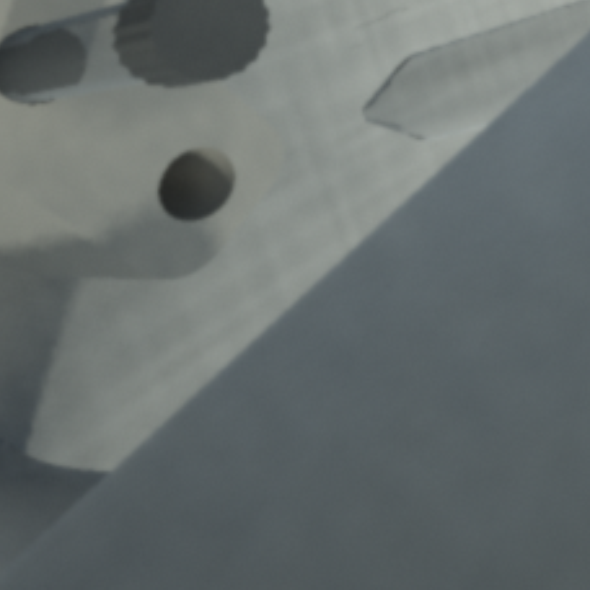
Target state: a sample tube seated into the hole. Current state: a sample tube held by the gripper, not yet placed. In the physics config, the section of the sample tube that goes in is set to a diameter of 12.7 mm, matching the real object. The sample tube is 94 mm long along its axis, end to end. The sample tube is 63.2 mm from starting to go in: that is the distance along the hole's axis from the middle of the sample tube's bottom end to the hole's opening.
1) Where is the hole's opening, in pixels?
(198, 183)

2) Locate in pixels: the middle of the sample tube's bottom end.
(371, 112)

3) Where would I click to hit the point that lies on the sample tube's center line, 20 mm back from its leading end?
(471, 82)

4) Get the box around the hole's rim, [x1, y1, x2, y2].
[158, 147, 234, 221]

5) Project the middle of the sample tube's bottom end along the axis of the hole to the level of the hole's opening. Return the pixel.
(146, 140)

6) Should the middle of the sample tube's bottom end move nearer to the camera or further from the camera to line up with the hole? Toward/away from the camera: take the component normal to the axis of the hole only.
Further

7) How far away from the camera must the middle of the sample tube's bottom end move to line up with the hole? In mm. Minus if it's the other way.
9.2

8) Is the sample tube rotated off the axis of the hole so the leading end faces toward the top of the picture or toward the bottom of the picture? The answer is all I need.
Down

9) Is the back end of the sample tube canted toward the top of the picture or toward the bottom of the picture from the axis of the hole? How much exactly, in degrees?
Up, 7 degrees

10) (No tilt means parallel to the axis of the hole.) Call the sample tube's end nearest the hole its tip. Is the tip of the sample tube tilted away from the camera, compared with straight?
No

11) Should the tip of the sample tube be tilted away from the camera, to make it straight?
Yes
